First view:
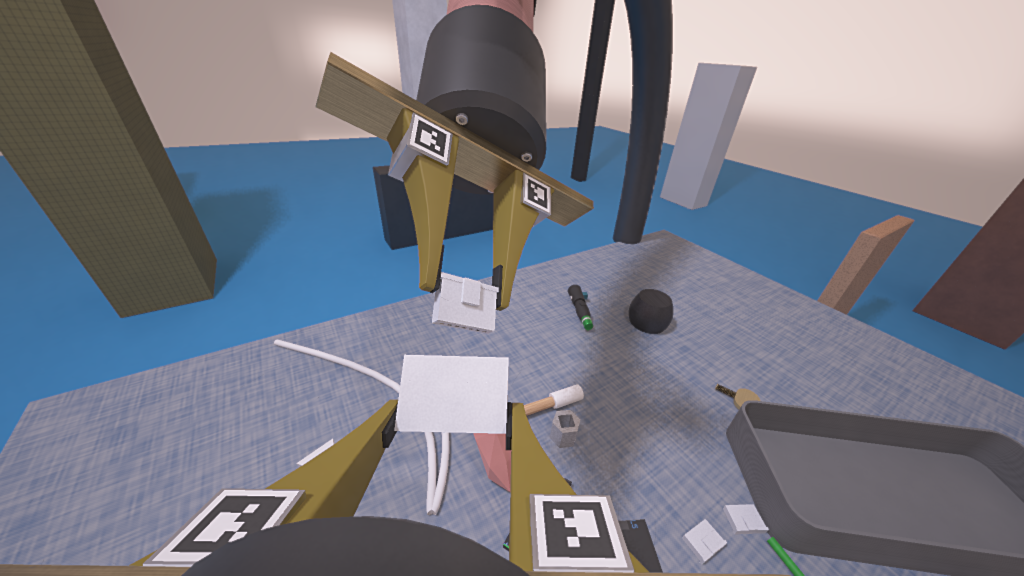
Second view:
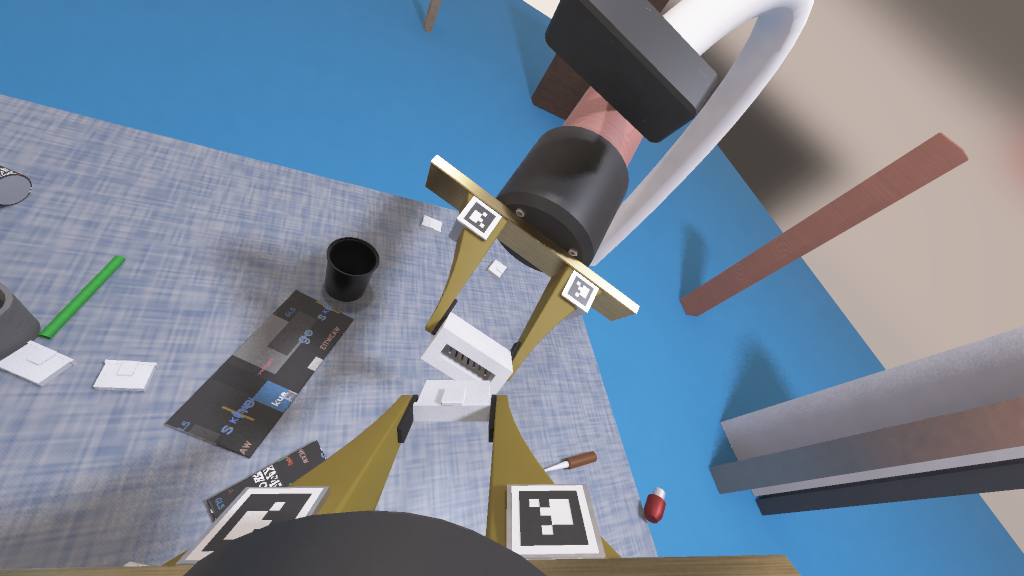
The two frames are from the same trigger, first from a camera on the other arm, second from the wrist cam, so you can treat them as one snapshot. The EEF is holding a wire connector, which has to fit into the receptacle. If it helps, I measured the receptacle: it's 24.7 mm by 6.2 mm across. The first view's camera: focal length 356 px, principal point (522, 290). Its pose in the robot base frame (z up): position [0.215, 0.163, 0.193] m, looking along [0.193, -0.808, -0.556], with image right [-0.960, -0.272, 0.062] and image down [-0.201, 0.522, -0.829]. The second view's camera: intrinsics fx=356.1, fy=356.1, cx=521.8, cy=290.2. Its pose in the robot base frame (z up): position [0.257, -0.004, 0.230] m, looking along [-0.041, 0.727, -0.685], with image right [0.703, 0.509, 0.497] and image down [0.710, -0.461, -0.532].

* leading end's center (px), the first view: (464, 327)
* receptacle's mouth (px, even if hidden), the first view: (459, 359)
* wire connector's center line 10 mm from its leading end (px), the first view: (466, 303)
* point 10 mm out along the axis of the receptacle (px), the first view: (462, 332)
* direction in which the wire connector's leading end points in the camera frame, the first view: [-0.02, 0.93, -0.36]
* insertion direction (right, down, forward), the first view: [-0.02, 0.94, -0.33]
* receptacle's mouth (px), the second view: (467, 365)
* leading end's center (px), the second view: (458, 386)
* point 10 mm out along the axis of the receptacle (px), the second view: (465, 375)
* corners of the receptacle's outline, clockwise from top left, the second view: (446, 343), (495, 375), (487, 386), (438, 355)
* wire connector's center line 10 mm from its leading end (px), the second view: (455, 400)
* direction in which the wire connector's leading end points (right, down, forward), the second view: [-0.06, -0.22, 0.97]
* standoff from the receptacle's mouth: 13 mm
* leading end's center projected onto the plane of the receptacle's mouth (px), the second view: (461, 372)
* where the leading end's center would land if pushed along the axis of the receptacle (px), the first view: (461, 361)
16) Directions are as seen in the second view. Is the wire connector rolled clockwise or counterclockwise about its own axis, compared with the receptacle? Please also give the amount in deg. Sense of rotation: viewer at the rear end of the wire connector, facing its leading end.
34.2 degrees counterclockwise
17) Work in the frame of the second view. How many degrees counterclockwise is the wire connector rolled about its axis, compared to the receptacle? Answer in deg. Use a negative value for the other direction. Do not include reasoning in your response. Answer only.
34.2
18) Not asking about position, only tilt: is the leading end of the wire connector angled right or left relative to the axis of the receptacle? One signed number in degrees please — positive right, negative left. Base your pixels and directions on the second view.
0.6
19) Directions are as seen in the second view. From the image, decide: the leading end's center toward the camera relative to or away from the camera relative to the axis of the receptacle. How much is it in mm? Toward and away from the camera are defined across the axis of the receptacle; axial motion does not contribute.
4 mm away
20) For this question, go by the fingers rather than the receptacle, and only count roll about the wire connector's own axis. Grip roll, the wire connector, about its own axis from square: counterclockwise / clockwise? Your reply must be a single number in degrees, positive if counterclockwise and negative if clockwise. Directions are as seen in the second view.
-1.0
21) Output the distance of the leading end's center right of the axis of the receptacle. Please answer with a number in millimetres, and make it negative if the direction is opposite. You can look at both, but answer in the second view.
-2
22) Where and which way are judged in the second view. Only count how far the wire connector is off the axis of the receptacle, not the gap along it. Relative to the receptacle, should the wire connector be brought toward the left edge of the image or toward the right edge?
It should be brought toward the right edge.
